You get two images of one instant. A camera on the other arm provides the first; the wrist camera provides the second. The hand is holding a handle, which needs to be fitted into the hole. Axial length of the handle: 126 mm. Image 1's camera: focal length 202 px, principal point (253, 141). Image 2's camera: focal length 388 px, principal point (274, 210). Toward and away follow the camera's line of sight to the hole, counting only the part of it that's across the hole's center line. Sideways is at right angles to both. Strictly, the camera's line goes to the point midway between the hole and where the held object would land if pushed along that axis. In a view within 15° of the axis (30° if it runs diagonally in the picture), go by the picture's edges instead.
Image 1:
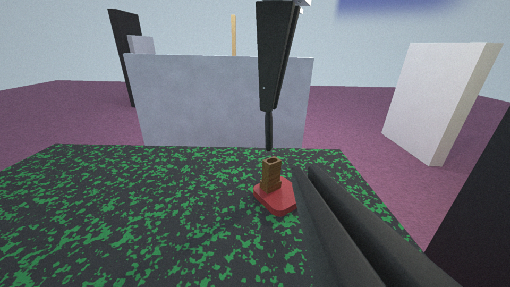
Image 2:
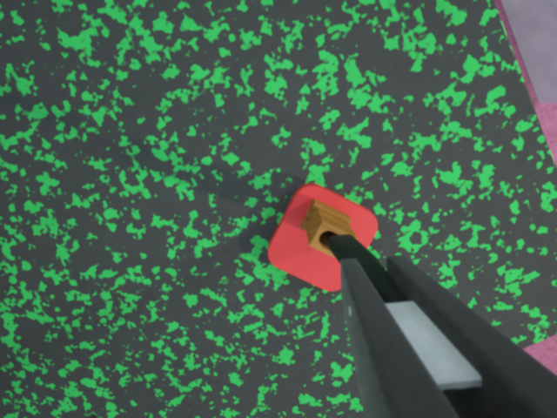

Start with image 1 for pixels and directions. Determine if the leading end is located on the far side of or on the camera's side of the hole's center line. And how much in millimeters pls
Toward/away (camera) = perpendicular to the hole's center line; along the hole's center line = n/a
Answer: 3.3 mm to the far side
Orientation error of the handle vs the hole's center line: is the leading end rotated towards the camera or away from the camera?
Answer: Towards
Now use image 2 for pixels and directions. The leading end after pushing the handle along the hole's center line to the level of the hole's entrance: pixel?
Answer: (335, 232)
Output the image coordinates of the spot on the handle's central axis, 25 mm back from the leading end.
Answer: (350, 253)
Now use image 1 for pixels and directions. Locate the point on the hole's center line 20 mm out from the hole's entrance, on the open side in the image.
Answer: (273, 147)
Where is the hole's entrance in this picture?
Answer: (272, 160)
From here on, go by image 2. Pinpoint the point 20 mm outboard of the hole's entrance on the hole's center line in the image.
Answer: (338, 255)
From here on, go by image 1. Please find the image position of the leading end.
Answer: (269, 150)
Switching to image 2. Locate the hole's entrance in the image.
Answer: (333, 242)
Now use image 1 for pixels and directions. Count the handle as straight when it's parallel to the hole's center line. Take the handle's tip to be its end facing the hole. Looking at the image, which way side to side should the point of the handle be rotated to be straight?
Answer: Left
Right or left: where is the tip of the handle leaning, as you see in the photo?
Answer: right
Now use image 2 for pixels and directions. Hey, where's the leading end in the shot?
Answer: (339, 240)
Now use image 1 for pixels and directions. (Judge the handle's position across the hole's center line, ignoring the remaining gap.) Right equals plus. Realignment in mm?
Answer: 5.0 mm
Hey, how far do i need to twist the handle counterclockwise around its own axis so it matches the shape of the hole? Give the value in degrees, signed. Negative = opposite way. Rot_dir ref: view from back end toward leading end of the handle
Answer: -31
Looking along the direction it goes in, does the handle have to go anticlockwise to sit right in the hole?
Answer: No
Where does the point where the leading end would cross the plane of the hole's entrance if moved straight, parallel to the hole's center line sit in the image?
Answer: (268, 158)
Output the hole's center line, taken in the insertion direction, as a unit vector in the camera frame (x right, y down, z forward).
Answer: [-0.02, 0.90, 0.44]
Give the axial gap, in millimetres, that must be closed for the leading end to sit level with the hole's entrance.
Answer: 14.0 mm
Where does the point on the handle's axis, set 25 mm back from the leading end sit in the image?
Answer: (269, 133)
